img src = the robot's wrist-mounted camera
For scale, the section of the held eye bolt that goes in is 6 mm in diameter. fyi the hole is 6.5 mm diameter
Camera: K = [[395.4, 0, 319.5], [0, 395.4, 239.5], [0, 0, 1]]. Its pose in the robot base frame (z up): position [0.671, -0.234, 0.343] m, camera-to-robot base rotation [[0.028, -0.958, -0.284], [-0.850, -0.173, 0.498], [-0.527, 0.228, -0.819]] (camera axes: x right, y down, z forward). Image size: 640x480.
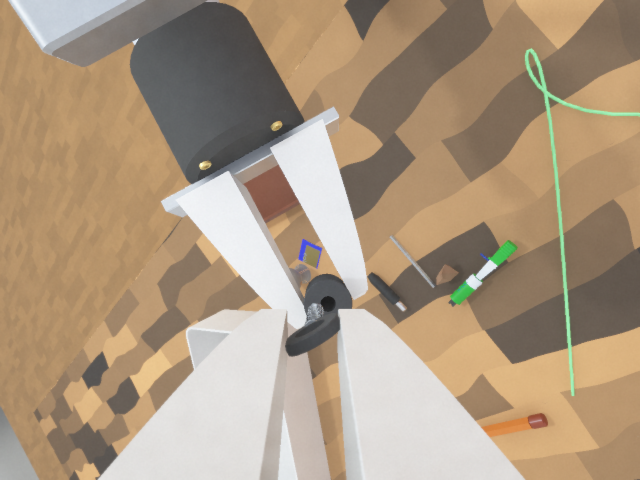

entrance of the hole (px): (328, 303)
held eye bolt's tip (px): (315, 310)
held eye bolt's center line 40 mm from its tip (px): (312, 336)
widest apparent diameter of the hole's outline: 16 px
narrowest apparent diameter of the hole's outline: 16 px
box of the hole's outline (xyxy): [320, 296, 335, 311]
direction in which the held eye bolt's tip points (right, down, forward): [0.01, -0.01, 1.00]
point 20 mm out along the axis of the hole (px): (329, 313)

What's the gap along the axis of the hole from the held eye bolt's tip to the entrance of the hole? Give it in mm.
Hard to tell when looking along the axis: roughly 5 to 22 mm. A side view would help.
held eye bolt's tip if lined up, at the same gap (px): (328, 308)
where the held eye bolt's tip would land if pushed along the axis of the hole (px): (315, 305)

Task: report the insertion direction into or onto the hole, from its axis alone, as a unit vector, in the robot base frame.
[-0.28, 0.51, -0.82]

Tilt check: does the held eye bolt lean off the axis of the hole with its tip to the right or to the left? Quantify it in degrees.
right, 1°

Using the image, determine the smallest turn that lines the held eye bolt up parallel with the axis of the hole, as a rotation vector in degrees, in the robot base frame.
[1, 0, 0]

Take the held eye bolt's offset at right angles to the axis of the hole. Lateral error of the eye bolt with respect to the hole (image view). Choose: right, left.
Left

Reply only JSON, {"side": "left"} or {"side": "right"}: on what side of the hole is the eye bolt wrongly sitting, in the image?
{"side": "left"}

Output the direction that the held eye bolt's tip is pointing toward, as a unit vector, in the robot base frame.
[-0.27, 0.49, -0.83]
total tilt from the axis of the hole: 1°
